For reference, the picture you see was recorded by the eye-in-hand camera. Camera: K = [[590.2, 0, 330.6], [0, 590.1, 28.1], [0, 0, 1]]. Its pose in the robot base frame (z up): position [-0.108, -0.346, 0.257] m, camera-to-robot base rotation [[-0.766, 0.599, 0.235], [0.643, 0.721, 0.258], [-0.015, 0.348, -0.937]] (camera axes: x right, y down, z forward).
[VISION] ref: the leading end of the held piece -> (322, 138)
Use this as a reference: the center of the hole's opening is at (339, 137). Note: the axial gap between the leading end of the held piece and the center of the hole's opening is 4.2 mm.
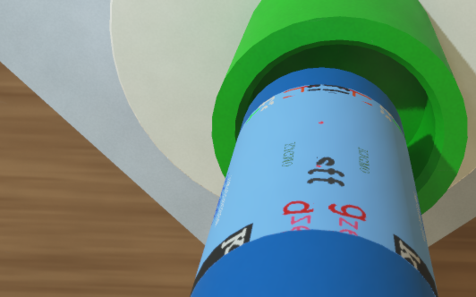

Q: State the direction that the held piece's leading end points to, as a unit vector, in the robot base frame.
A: [0.01, 0.00, -1.00]
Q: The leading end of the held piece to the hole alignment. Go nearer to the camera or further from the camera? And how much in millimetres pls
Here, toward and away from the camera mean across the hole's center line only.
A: further, 2.1 mm
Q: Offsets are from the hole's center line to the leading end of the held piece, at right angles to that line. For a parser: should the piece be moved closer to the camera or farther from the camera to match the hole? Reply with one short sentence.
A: It should be moved farther from the camera.
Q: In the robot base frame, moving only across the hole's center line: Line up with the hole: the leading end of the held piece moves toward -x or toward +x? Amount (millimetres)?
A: -x, 1.9 mm
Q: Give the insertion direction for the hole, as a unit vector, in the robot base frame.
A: [0.00, 0.00, -1.00]
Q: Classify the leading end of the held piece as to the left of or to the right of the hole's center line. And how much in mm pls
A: left, 4.4 mm
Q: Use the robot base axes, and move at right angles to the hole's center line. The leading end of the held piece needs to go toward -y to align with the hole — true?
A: no
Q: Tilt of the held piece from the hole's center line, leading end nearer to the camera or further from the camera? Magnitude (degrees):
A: 0 deg
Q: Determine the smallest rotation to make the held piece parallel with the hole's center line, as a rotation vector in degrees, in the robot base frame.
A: [0, 0, 0]
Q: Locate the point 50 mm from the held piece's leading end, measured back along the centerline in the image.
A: (316, 285)
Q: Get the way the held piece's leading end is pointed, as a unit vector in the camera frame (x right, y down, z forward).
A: [0.01, -0.35, 0.94]
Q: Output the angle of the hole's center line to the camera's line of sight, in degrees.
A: 31 deg
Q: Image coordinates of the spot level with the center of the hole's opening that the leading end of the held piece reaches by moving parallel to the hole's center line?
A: (322, 129)
